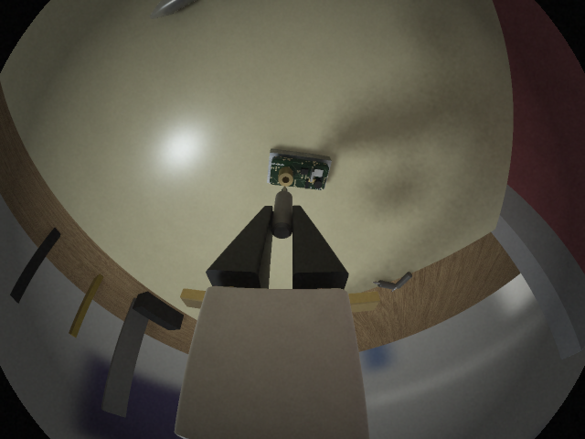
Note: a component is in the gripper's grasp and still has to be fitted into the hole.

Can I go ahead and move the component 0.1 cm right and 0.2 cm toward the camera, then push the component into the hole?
Yes. It's already straight, so go ahead.

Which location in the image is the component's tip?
(284, 186)

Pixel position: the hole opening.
(285, 179)

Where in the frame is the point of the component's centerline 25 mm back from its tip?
(283, 201)

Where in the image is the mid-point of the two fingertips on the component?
(282, 214)

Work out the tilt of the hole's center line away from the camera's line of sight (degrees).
28°

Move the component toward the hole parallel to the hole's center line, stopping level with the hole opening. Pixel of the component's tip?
(284, 182)
